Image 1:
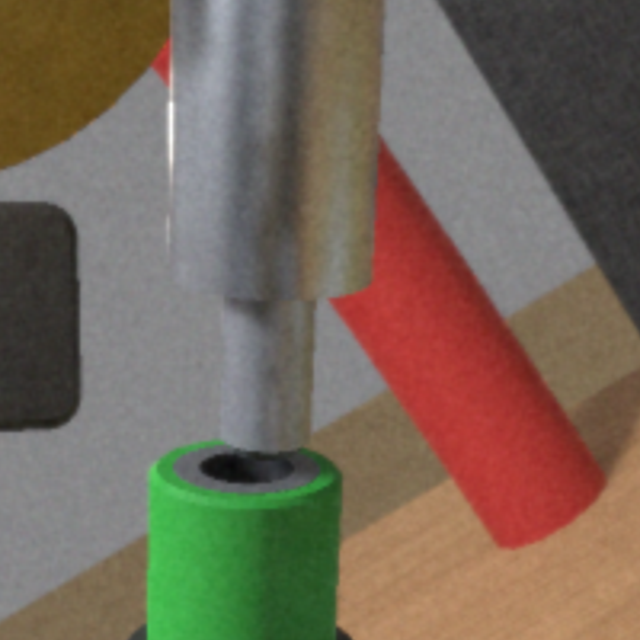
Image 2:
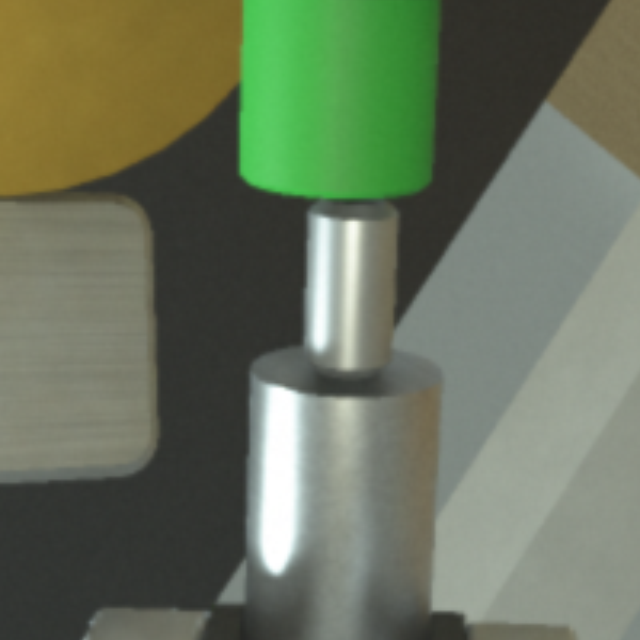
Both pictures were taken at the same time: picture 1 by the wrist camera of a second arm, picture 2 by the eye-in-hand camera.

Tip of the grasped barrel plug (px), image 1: x=265, y=450
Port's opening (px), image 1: x=246, y=468
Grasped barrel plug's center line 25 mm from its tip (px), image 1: x=278, y=35
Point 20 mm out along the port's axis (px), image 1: x=256, y=141
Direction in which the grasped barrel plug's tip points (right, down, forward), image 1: [-0.06, 0.95, 0.31]
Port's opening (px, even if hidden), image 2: x=335, y=180
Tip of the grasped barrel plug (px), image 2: x=354, y=198
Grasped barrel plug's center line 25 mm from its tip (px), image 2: x=339, y=577
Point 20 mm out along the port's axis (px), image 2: x=324, y=488
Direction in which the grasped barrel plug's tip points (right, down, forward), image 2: [0.06, -0.97, -0.24]
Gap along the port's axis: 1.1 mm
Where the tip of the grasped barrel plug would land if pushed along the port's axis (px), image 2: x=354, y=181
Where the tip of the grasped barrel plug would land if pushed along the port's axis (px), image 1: x=264, y=466
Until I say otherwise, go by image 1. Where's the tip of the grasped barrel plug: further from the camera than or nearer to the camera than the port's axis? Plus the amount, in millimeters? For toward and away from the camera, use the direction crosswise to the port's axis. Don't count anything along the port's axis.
Further, 0.4 mm
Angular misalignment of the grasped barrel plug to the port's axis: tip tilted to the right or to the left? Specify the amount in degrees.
0 degrees
